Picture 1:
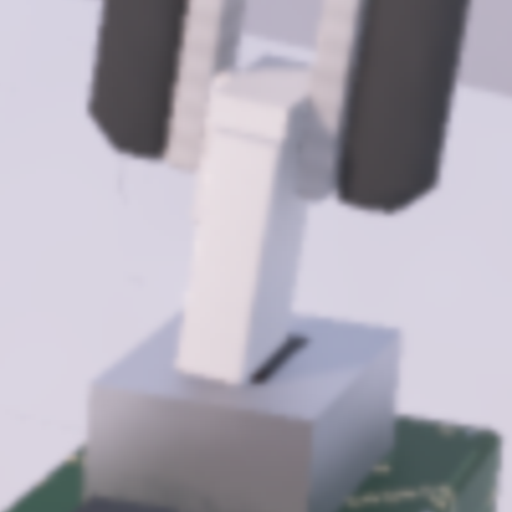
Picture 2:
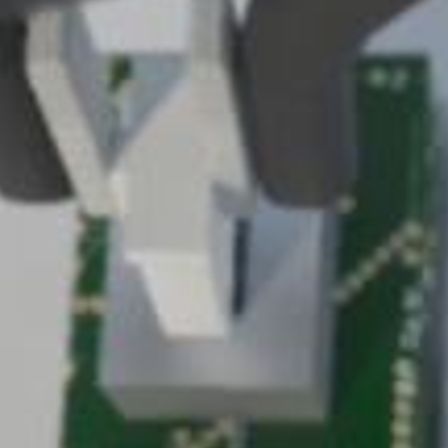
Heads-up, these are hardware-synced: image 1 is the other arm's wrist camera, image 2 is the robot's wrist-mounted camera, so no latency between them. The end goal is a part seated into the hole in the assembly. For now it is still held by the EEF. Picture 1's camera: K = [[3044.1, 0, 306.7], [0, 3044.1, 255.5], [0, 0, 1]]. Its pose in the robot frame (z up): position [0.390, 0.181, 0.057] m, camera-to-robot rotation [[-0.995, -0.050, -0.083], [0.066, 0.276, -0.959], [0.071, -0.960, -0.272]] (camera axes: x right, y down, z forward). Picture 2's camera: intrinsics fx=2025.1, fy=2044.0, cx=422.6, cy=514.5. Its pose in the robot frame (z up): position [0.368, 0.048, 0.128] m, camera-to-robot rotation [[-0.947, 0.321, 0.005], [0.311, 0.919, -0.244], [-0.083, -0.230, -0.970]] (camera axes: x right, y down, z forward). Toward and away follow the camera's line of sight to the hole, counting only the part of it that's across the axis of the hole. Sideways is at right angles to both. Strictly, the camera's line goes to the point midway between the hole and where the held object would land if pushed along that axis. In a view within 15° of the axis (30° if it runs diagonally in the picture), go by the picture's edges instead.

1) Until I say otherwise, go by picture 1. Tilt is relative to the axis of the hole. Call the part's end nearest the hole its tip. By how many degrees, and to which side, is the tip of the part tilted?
4.9° to the left

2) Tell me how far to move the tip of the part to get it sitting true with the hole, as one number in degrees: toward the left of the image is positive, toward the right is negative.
-4.9°

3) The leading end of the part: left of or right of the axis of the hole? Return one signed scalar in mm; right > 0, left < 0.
-1

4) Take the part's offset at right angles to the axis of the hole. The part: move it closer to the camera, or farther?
Farther

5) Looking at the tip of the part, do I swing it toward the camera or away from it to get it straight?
Toward
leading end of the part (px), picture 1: (232, 355)
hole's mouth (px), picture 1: (252, 355)
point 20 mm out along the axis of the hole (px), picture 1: (272, 57)
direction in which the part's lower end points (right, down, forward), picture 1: [-0.16, 0.94, 0.30]
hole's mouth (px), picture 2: (214, 237)
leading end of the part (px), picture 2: (200, 259)
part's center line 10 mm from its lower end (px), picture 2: (185, 206)
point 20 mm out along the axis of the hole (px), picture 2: (153, 116)
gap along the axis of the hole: 0 mm
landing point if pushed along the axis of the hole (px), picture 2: (201, 261)
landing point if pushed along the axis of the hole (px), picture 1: (232, 360)
